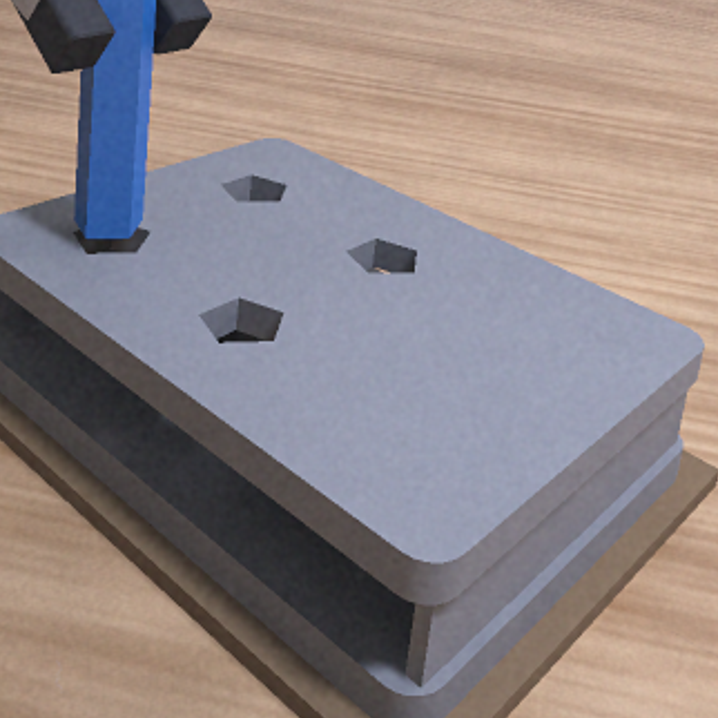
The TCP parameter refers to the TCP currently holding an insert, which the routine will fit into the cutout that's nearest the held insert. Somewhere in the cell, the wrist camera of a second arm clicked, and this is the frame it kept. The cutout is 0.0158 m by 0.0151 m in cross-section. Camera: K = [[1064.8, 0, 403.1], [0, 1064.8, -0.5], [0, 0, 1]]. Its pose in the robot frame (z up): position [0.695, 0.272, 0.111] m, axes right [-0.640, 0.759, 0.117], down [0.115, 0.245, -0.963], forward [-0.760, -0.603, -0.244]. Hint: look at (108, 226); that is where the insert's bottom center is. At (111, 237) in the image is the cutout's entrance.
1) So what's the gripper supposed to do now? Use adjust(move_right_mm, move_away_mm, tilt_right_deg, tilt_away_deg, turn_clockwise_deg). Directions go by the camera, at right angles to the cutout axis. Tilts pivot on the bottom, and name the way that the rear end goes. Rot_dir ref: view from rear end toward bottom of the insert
adjust(0.8, 0.1, 0, 0, 0)
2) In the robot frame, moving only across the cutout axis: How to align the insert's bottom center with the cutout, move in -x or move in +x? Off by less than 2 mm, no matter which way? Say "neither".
neither
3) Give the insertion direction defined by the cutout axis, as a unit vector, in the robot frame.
[0.00, 0.00, -1.00]
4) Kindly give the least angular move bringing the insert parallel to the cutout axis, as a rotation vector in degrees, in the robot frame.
[0, 0, 0]
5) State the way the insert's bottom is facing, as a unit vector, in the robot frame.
[0.00, 0.00, -1.00]
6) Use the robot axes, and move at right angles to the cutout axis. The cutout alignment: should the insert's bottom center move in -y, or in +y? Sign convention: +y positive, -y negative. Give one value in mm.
+0.4
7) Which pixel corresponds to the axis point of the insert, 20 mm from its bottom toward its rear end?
(113, 136)
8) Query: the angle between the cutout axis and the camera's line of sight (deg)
62
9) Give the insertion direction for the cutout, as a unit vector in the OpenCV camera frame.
[-0.12, 0.96, 0.24]
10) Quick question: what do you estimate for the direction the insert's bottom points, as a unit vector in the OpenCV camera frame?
[-0.12, 0.96, 0.24]
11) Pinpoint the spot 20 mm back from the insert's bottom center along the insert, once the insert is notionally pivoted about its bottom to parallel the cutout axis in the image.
(113, 136)
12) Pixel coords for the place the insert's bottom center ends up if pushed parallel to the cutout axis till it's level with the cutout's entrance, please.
(107, 237)
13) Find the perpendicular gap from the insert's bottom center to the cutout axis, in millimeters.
0.8
